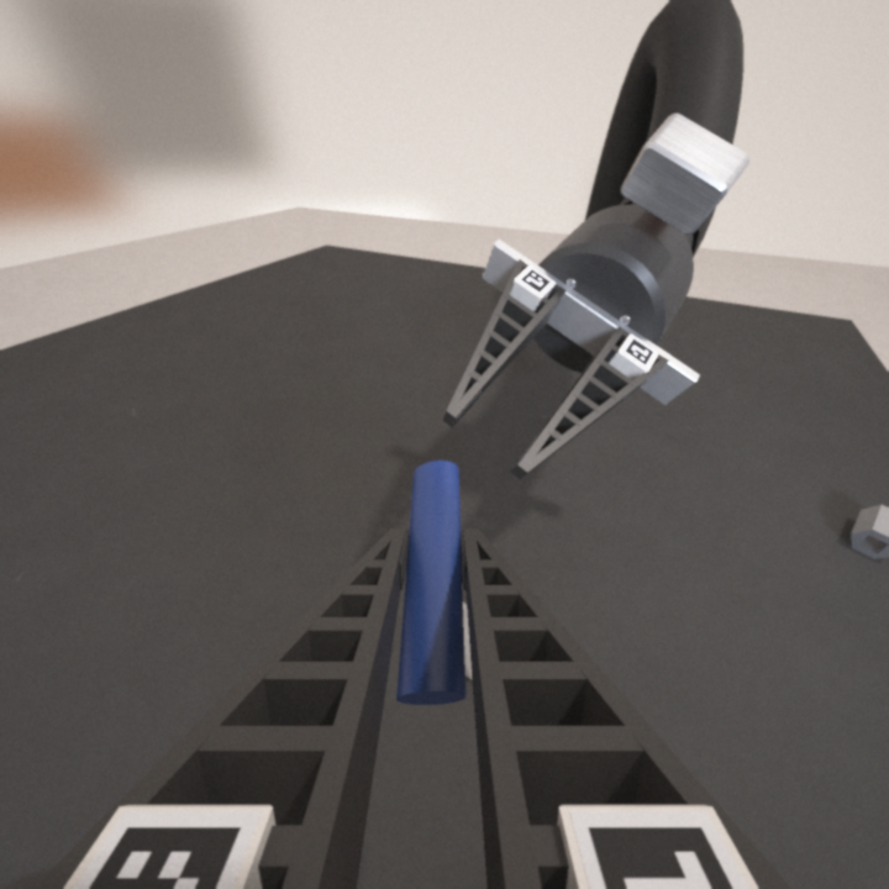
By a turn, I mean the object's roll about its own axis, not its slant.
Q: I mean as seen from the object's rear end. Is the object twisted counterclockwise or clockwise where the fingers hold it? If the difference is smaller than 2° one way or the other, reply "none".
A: Counterclockwise
